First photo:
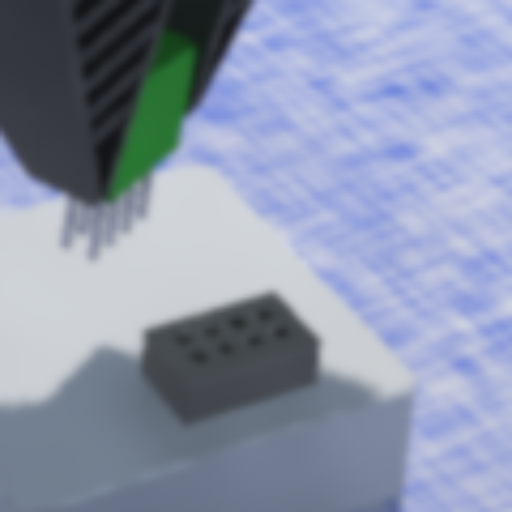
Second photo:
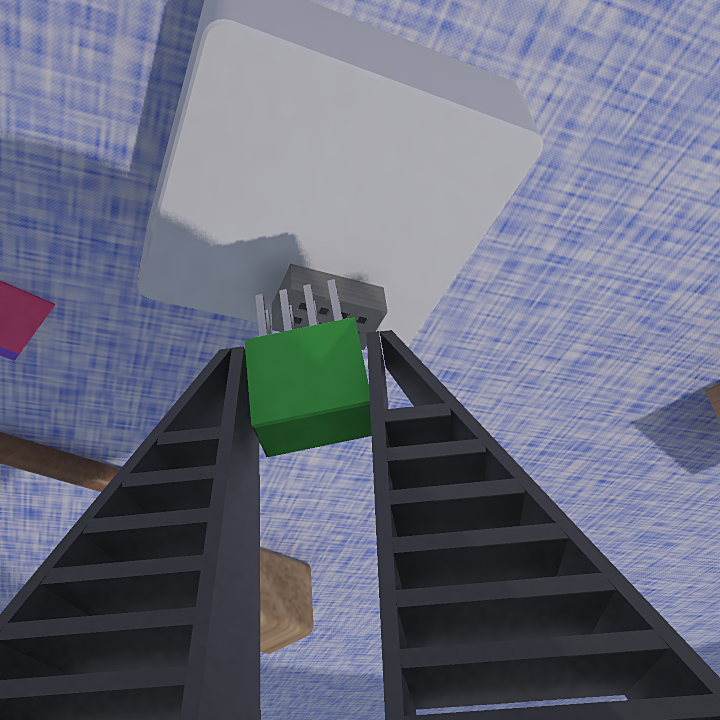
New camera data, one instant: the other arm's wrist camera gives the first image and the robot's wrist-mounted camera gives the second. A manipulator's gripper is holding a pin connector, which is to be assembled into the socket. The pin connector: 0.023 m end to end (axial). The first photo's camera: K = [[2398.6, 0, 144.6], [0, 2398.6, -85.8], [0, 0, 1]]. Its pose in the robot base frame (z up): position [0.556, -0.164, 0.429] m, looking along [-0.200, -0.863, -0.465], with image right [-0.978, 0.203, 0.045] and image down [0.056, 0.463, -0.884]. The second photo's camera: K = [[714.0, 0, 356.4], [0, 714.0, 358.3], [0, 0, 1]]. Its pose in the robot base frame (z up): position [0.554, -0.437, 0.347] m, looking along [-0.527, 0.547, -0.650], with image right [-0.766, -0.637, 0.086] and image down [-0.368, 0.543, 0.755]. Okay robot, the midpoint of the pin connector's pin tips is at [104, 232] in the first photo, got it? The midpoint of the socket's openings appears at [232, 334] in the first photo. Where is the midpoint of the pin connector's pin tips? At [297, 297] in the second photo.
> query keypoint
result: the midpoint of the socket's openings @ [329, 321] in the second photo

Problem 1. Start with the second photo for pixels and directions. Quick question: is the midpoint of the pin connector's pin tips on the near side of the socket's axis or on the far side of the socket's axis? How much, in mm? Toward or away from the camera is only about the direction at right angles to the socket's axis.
15.0 mm to the near side
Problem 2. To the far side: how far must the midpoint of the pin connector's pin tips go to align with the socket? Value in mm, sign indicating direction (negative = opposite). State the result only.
15.0
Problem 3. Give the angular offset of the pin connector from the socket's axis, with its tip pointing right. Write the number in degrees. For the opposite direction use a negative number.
-4
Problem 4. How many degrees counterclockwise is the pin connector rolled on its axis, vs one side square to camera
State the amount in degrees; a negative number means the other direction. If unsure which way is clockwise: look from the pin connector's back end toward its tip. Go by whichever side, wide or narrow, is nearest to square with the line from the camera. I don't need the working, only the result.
5
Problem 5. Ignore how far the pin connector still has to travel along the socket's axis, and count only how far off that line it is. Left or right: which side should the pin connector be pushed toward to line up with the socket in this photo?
right
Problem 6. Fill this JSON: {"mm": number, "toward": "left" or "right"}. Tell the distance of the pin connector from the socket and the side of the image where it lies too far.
{"mm": 4.7, "toward": "left"}
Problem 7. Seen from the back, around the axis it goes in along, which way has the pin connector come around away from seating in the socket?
Counterclockwise
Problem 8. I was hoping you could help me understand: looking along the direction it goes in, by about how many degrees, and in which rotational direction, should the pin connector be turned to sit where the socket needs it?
31° clockwise
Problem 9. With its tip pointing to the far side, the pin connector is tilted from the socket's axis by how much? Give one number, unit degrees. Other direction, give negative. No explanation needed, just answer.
-3
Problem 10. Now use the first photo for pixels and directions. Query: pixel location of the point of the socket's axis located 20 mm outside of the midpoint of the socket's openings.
[243, 186]
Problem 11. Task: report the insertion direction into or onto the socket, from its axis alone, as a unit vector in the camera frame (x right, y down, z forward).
[-0.04, 0.88, 0.46]
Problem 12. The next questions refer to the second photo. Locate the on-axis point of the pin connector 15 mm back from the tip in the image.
[310, 379]
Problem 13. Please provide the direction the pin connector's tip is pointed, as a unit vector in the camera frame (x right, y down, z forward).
[-0.16, -0.78, 0.61]
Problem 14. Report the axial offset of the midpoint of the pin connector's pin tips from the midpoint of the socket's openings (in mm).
9.3
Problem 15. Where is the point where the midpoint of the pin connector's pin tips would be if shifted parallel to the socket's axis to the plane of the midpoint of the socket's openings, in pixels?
[296, 255]
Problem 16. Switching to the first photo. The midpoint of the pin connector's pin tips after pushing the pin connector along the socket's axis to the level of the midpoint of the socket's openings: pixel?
[101, 299]
